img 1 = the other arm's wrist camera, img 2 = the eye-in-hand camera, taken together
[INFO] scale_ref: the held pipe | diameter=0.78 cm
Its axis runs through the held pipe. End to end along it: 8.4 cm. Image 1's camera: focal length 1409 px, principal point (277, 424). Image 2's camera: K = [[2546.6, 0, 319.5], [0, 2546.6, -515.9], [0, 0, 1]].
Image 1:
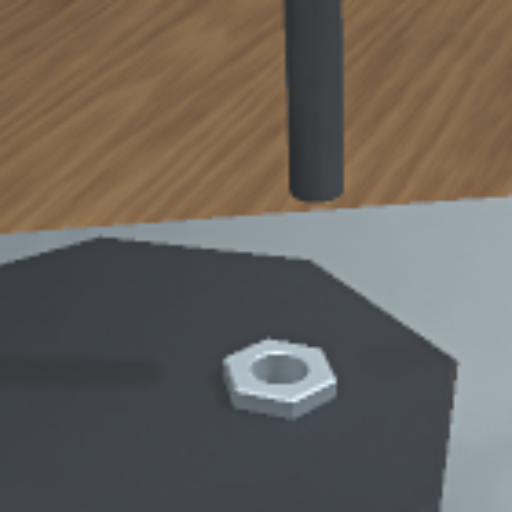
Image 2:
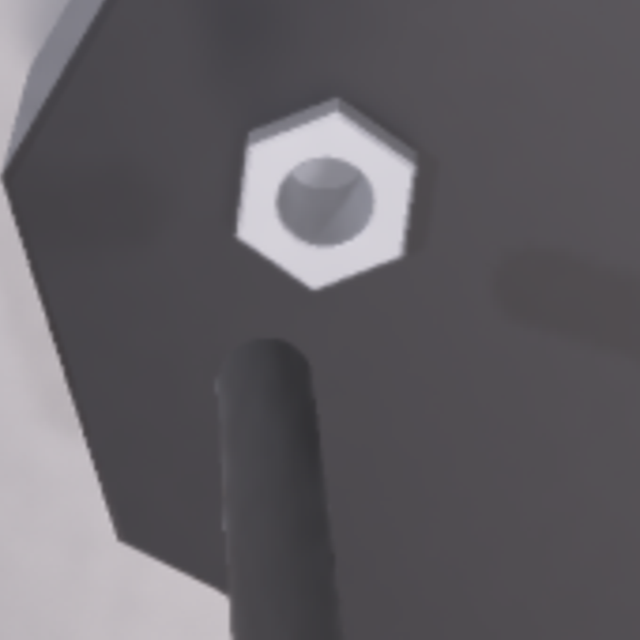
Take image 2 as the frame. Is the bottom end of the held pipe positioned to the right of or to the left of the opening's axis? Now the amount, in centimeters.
0.5 cm left

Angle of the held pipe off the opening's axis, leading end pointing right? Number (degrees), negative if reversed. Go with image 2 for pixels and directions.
-4

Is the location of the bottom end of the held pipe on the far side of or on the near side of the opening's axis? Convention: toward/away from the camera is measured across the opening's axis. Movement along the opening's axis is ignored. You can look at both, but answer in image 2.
Far side

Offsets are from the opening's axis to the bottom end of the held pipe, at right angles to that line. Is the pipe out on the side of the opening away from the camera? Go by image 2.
Yes

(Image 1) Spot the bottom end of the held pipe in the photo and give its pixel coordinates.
(316, 190)

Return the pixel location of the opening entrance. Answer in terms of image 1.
(279, 367)

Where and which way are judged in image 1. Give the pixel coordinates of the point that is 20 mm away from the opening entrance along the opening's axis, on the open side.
(283, 250)

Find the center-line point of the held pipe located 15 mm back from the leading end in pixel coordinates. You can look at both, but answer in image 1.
(314, 90)

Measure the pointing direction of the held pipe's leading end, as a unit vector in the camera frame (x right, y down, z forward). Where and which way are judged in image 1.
[0.03, 0.81, 0.59]

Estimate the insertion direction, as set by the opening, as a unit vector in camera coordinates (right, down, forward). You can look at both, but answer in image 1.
[-0.03, 0.82, 0.57]

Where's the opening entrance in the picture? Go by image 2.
(326, 204)

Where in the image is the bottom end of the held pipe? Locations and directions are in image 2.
(264, 381)

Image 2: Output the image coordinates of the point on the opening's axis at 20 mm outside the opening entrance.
(326, 316)

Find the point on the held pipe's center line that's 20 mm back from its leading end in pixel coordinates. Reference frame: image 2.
(277, 529)

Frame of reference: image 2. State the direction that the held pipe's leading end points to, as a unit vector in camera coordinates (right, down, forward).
[-0.07, -0.20, 0.98]

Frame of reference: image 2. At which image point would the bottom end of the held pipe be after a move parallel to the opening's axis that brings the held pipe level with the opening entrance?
(271, 214)

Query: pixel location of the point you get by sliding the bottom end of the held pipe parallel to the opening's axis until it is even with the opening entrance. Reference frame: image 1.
(307, 359)
